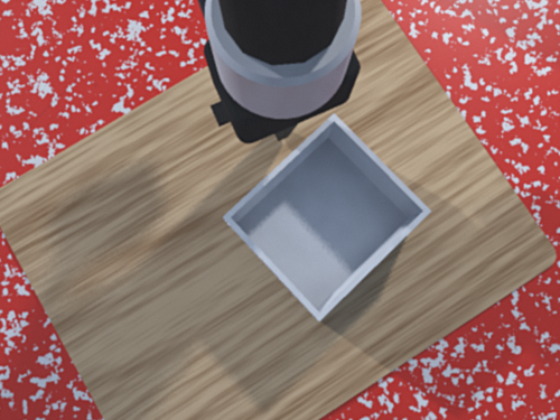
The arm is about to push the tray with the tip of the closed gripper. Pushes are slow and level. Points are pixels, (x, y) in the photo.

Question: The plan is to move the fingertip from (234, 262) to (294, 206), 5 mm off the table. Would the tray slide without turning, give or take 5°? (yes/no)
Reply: no
